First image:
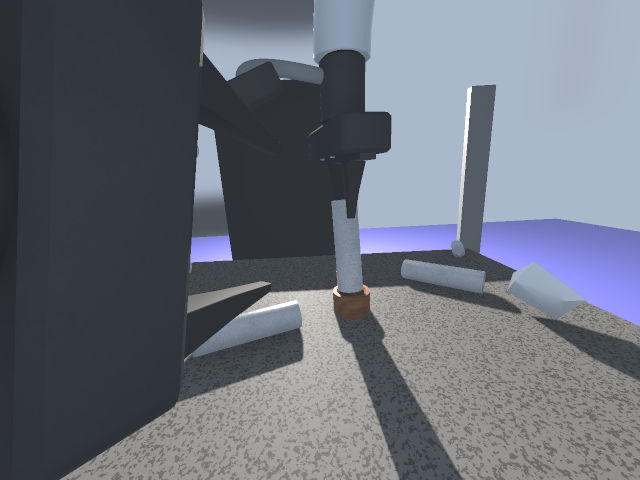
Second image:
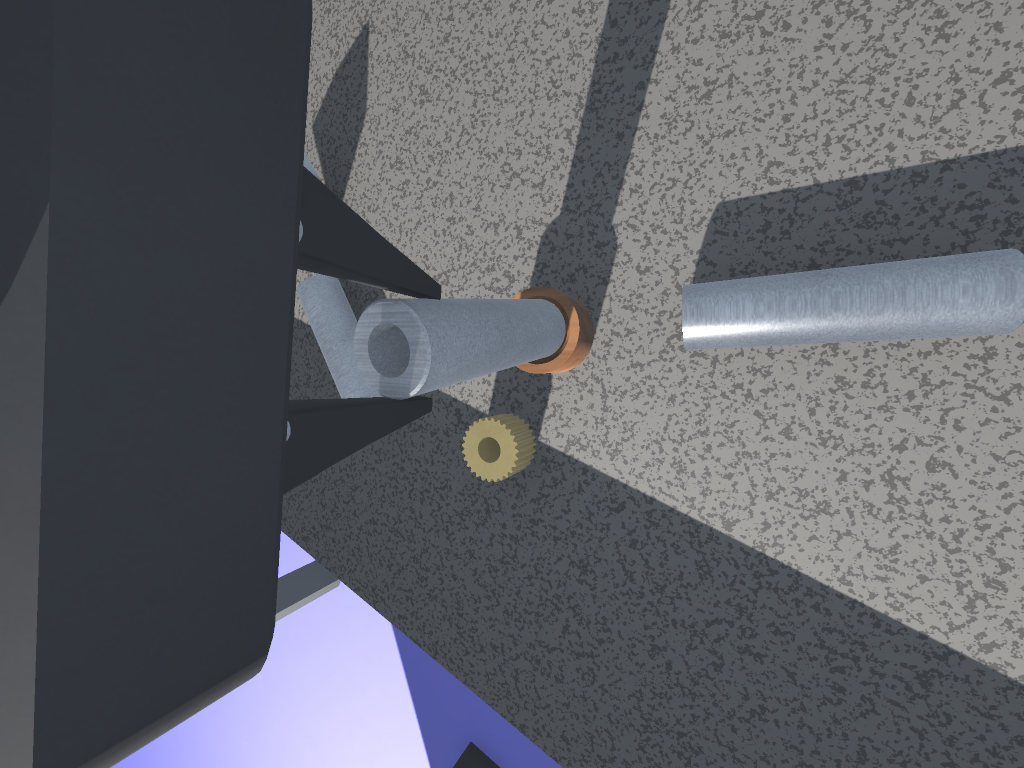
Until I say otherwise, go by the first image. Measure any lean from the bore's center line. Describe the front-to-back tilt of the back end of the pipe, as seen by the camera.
Leaning away from the camera
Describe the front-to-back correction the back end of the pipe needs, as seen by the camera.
Leaning toward the camera
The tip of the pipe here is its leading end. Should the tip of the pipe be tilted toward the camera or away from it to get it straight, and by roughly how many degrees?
Away from the camera, 7°
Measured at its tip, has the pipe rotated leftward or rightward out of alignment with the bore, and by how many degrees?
Rightward, 3°
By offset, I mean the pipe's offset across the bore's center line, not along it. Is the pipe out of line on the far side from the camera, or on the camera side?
On the camera side, 1 mm.
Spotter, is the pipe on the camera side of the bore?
Yes
